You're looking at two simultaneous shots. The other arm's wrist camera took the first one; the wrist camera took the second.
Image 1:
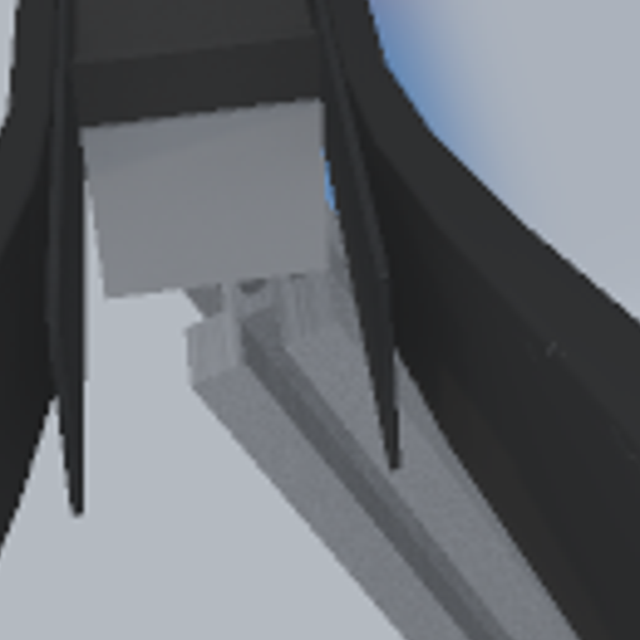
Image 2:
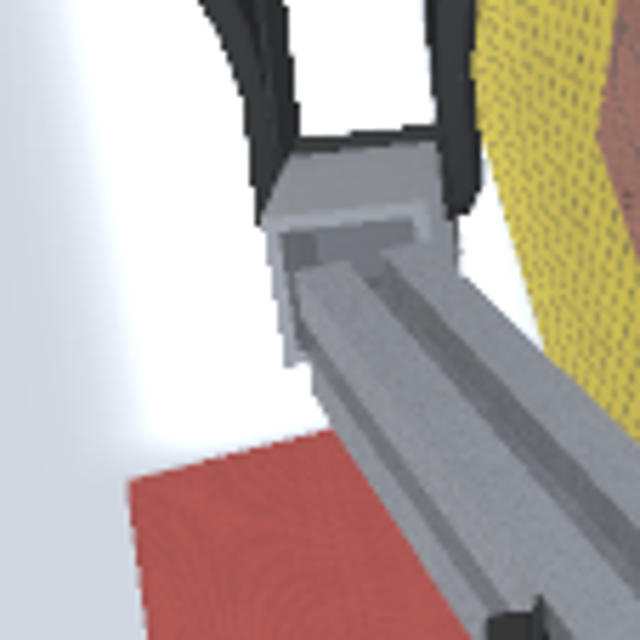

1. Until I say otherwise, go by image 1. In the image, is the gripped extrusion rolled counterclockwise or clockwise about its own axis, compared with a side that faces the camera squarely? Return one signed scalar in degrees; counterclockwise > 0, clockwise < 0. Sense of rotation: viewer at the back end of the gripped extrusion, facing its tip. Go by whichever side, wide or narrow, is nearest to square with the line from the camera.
26

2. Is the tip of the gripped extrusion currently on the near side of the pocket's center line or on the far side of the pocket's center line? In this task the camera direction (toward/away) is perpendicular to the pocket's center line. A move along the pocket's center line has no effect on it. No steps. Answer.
Near side

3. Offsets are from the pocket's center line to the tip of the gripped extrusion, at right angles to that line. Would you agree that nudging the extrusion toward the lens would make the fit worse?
Yes

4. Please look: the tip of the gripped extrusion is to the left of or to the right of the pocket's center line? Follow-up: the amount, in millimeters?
3.5 mm right

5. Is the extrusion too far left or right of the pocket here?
right

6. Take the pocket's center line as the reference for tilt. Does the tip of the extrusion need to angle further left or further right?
Further right

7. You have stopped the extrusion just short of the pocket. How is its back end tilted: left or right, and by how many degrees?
Right, 23°

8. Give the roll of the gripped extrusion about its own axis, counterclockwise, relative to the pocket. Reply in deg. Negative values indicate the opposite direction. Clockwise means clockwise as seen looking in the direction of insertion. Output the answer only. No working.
-1

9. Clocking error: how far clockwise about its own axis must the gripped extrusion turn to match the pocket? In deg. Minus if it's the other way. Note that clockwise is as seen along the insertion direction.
-1
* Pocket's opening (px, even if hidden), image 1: (207, 184)
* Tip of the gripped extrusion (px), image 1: (253, 278)
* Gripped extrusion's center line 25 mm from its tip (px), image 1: (359, 415)
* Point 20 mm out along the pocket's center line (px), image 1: (221, 320)
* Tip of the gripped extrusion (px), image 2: (370, 317)
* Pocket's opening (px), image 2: (355, 285)
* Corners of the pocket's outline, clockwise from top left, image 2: (278, 231), (413, 216), (430, 336), (297, 352)
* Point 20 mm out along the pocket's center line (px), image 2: (331, 362)
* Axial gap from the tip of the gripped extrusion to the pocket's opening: 12.4 mm
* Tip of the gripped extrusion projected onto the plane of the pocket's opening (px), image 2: (383, 272)
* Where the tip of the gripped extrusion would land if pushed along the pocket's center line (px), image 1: (246, 191)
